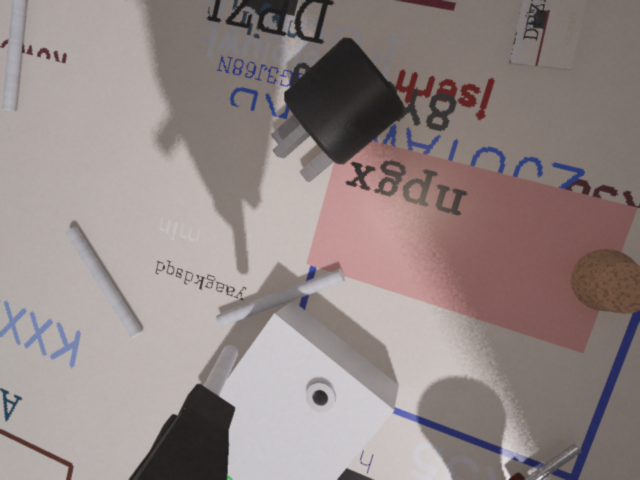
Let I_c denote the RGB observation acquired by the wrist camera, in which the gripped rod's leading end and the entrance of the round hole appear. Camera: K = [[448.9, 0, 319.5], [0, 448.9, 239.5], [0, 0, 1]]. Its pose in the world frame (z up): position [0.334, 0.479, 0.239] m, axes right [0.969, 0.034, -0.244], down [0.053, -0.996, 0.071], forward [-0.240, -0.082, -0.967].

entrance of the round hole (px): (320, 397)
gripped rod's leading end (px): (230, 352)
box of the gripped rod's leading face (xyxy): [222, 345, 238, 359]
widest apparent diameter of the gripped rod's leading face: 15 px
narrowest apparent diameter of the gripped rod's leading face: 14 px
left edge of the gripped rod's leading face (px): (222, 352)
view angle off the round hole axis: 27 degrees
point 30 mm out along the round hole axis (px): (299, 432)
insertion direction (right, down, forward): [0.24, -0.07, 0.97]
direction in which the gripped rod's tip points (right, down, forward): [0.01, -0.18, 0.98]
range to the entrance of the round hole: 20.1 cm
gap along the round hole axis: 11.5 mm
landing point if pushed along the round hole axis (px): (241, 344)
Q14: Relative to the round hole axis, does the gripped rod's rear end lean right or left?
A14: right
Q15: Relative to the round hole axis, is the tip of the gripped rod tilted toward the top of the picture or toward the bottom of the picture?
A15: up
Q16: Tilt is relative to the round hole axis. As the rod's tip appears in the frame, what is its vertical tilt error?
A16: Tip tilted up
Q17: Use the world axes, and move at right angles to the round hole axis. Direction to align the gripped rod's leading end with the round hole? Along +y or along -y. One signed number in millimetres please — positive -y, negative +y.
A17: 19.3
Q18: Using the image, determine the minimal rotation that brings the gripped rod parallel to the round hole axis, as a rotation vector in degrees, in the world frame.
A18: [-6, -14, 0]
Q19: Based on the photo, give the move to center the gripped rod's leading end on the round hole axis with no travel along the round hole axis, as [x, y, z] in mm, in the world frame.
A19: [36.2, -19.3, 0.0]
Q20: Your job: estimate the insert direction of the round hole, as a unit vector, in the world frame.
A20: [0.00, 0.00, -1.00]
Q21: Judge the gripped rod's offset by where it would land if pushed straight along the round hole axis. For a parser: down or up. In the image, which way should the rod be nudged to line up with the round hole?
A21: down
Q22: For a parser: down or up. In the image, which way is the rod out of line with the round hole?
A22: up
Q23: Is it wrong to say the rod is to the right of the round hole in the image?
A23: Yes
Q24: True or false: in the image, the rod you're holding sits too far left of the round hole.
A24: True
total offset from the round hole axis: 41.0 mm
